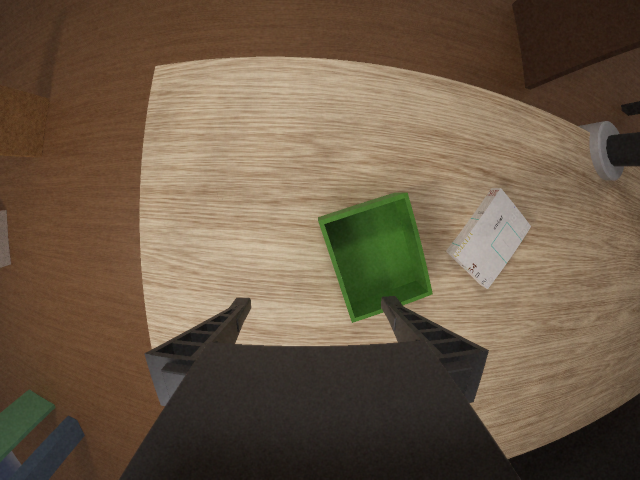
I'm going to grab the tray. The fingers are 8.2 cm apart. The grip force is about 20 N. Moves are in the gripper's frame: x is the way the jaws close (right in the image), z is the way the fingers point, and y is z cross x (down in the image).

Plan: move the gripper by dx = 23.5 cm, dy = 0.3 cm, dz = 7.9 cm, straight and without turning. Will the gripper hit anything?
No.

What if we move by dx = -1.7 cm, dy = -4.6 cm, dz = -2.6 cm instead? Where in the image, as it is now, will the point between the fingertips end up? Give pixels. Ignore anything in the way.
[280, 236]

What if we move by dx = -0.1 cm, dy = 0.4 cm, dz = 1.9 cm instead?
[315, 299]

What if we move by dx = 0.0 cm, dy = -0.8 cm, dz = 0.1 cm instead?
[316, 290]

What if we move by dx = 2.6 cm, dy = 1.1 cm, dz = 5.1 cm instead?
[347, 292]
